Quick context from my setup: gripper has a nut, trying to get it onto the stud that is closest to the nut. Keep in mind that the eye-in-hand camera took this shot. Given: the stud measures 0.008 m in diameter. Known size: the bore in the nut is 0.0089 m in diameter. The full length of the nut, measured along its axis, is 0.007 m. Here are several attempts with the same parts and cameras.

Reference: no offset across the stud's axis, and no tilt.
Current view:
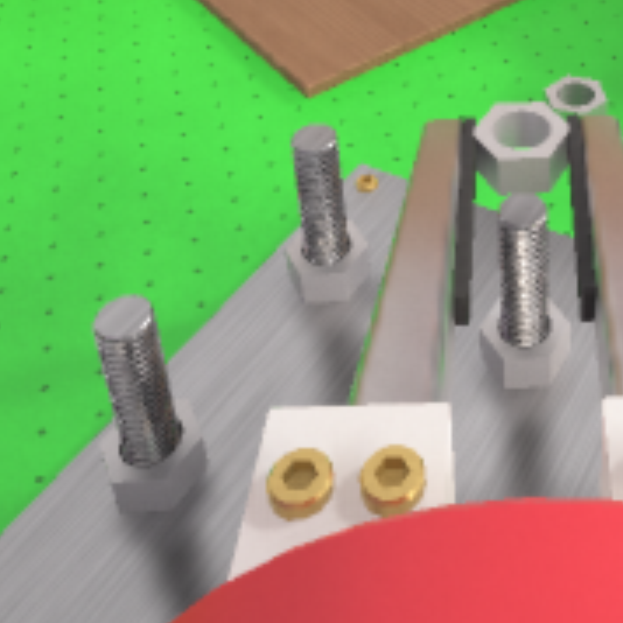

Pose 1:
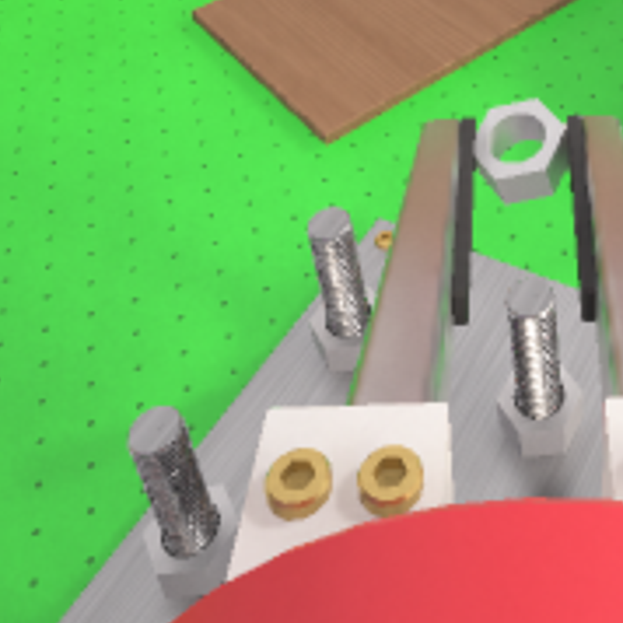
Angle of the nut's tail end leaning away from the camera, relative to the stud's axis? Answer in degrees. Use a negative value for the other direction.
-11
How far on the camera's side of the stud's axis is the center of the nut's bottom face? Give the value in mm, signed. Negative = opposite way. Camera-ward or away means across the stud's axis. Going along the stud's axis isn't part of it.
-3.2
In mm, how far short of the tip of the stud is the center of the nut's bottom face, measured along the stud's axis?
25.1 mm

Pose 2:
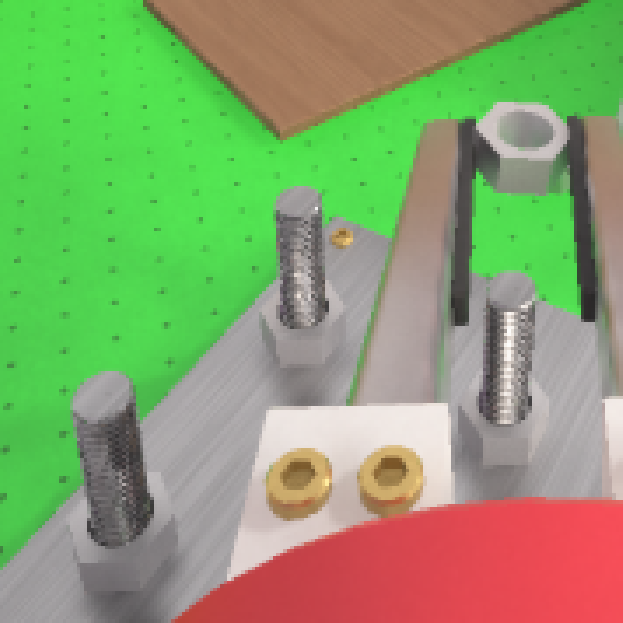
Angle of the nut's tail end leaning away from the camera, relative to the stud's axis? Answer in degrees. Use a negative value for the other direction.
0
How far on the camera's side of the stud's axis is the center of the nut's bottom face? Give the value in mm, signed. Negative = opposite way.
-5.9
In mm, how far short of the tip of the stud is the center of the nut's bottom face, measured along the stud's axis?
18.5 mm

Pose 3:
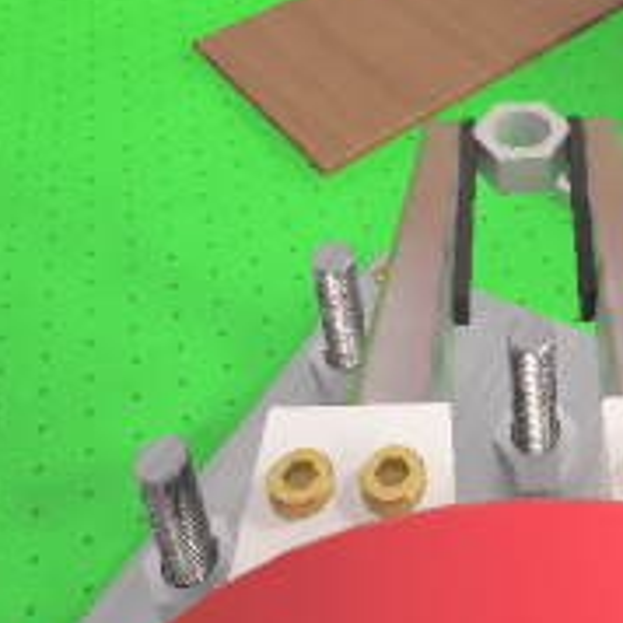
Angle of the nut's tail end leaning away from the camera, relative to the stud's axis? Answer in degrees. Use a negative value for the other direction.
2
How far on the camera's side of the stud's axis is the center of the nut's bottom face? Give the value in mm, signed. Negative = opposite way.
-1.4
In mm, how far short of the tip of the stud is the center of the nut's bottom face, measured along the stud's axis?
34.0 mm

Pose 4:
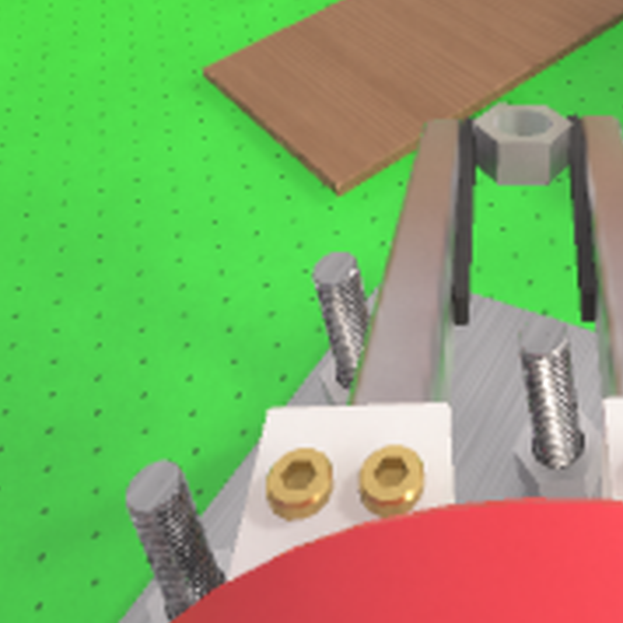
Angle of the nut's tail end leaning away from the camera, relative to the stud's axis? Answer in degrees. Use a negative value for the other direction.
12
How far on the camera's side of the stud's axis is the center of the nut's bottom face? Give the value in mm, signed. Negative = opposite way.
-7.0
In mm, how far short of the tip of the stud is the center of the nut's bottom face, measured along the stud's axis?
27.2 mm

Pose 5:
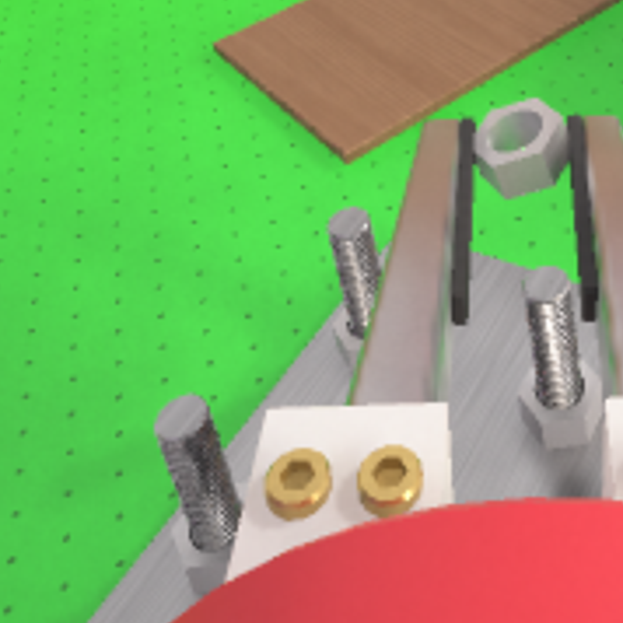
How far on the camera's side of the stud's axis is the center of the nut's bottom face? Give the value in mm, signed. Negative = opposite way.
2.2
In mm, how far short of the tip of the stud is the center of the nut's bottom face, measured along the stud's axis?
26.2 mm

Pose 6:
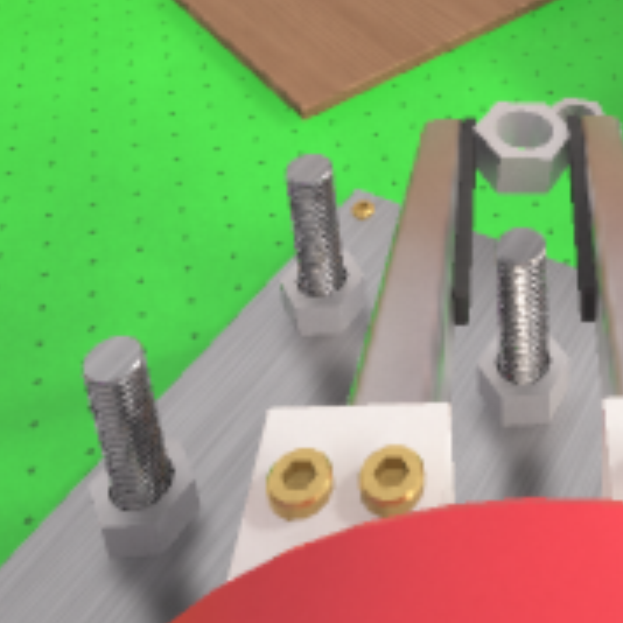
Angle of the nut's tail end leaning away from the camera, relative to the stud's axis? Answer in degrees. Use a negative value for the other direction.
0
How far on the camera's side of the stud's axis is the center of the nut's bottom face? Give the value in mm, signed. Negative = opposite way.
-4.4
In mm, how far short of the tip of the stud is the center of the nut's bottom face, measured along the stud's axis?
11.2 mm

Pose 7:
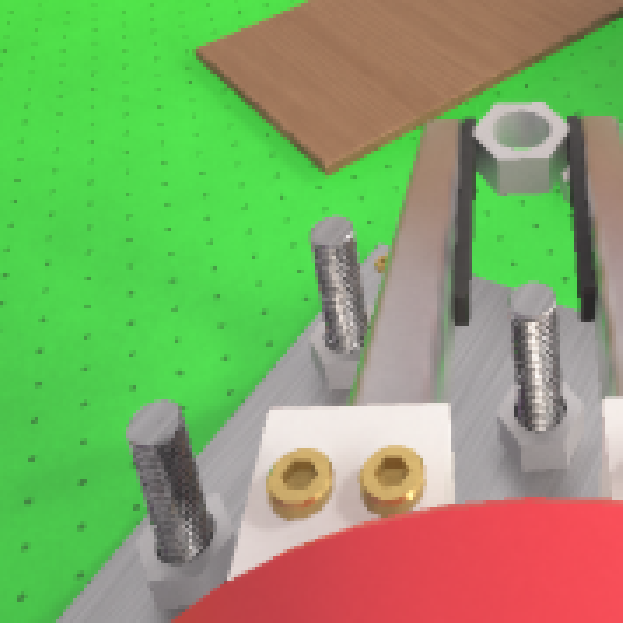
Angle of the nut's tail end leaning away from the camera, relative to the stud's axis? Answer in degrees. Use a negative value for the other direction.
-1
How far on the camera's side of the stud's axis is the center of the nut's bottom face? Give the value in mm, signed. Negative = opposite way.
-0.1
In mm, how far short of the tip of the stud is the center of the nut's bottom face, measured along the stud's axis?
26.3 mm
